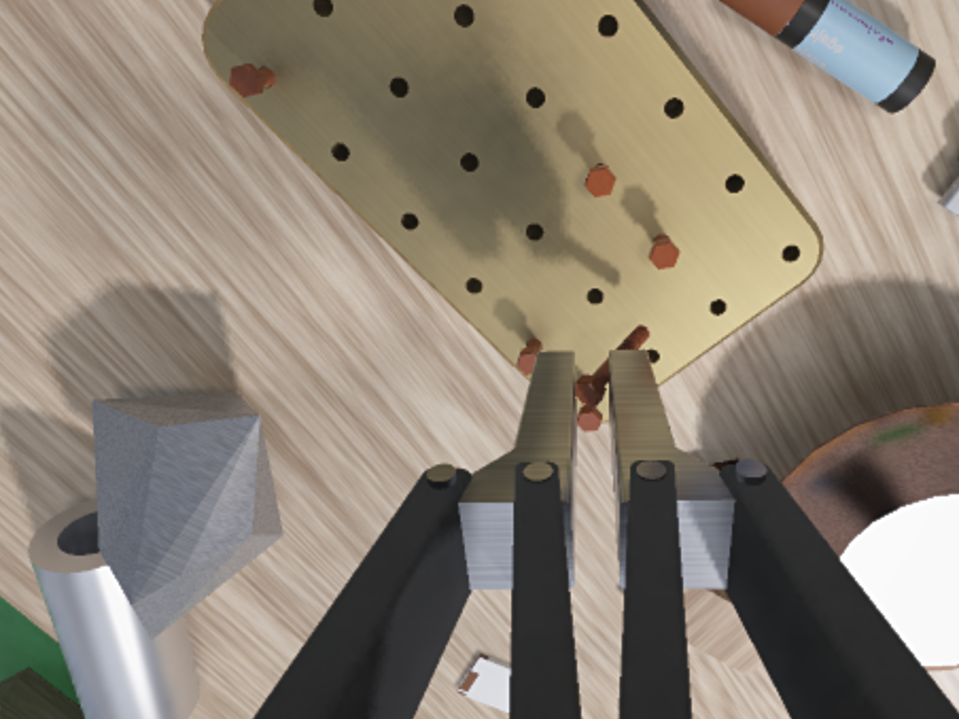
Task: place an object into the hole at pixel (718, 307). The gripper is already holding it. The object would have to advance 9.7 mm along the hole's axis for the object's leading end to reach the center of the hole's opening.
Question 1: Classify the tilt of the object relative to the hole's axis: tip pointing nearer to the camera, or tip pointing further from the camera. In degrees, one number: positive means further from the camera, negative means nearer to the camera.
-3
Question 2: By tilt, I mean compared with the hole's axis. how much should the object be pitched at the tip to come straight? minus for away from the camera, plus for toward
-3°
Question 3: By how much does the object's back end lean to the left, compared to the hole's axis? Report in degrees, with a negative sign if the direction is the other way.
30
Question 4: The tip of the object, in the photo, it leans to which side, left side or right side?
right
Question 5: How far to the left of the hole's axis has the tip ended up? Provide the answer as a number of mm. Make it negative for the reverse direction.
18.9
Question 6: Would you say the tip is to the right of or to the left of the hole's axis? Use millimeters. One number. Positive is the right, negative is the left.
-18.9
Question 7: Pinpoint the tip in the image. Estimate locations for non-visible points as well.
(643, 331)
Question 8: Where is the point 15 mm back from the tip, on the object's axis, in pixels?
(612, 364)
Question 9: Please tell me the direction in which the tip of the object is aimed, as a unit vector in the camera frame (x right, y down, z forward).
[0.54, -0.52, 0.66]
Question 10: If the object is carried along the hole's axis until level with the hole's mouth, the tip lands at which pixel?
(641, 315)
